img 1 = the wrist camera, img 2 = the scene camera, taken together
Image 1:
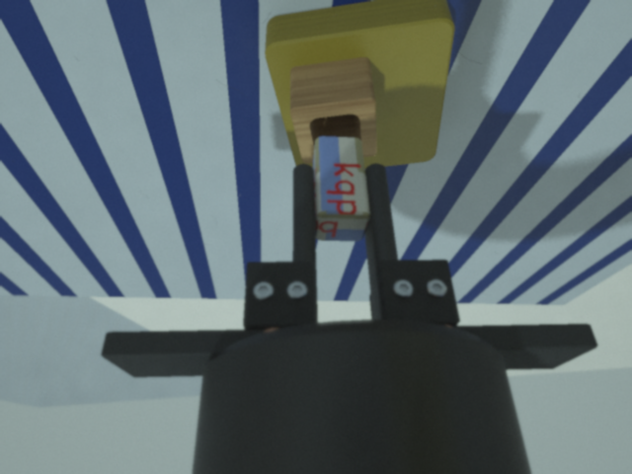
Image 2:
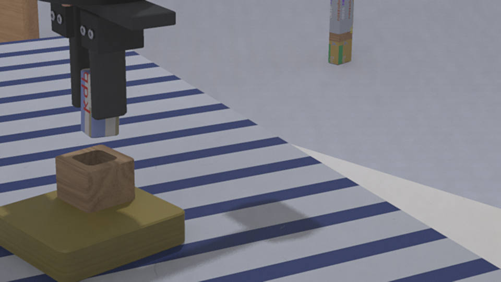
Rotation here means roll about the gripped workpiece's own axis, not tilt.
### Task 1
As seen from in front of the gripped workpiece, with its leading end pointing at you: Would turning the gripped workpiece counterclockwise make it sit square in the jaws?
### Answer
No

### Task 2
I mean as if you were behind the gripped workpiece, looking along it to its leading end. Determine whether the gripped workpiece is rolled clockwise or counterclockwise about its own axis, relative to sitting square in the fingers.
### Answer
Clockwise
